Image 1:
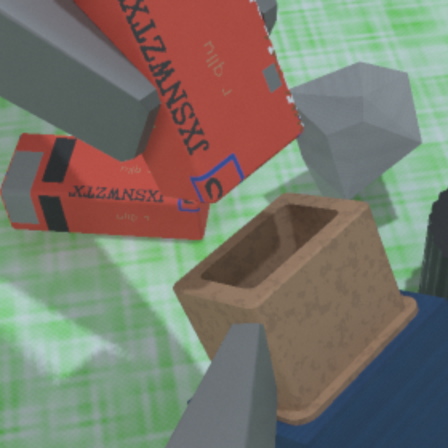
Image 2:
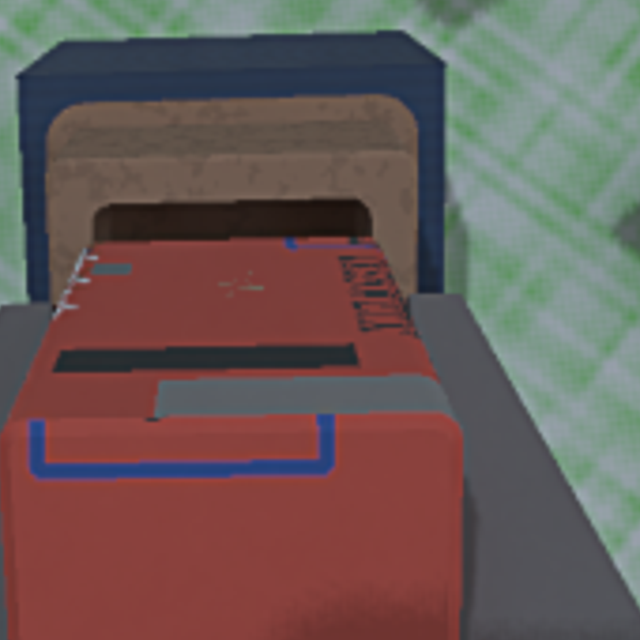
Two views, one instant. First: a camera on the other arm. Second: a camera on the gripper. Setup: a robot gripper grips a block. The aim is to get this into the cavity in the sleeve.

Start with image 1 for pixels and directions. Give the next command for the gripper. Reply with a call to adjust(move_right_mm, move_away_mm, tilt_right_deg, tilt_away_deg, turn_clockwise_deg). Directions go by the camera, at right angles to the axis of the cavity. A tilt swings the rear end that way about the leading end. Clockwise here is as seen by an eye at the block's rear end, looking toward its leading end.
adjust(0.0, 0.0, 0, 0, 0)
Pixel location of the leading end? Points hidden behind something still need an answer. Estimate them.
(235, 164)
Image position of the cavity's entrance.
(269, 244)
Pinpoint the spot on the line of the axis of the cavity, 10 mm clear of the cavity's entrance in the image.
(245, 189)
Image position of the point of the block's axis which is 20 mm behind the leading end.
(178, 35)
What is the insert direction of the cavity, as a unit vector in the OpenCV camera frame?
[0.31, 0.74, 0.59]
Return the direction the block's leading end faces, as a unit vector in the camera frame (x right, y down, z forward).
[0.31, 0.74, 0.59]
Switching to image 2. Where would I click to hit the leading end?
(232, 328)
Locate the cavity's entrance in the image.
(232, 286)
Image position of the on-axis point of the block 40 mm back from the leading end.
(230, 517)
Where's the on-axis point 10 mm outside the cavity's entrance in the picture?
(232, 315)
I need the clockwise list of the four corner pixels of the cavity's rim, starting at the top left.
(90, 204), (372, 197), (371, 367), (97, 372)
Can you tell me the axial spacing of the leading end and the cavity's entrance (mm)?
14.2 mm
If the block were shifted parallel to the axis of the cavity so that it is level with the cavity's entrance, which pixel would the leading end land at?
(232, 286)
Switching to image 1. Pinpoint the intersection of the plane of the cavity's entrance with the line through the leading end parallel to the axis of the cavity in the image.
(269, 244)
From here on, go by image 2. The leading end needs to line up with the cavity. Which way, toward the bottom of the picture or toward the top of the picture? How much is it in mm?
0.0 mm
